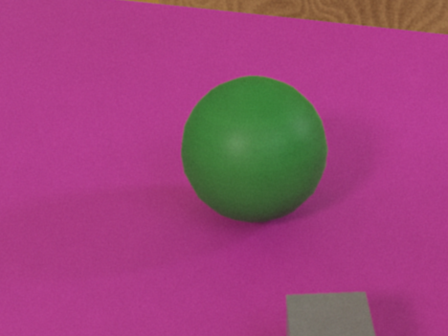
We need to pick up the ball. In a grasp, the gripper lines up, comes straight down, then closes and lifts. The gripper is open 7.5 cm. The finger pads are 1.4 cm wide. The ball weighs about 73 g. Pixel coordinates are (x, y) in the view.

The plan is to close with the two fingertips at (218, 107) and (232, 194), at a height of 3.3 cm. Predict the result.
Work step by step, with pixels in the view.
Way in: clear.
The fingers overlap it by 2.7 cm from their tips.
Width at the pads: 5.9 cm
Once gripped, the pads press on it about 15° from head-on.
Weight: about 73 g
Center of mass: (254, 149), 1.3 cm horizontally from the middle of where it's gripped
The pads can hold that.
Answer: It's held firmly, and lifts cleanly.
